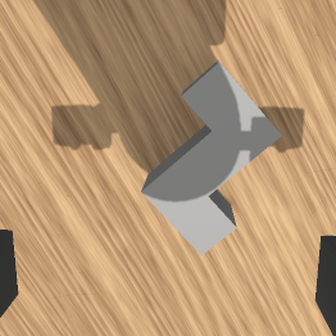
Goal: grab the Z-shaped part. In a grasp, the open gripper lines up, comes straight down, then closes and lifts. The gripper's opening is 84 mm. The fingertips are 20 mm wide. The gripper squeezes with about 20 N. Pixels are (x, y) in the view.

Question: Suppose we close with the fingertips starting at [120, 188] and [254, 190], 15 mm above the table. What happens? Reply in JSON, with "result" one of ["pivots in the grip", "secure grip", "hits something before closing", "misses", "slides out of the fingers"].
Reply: {"result": "secure grip"}
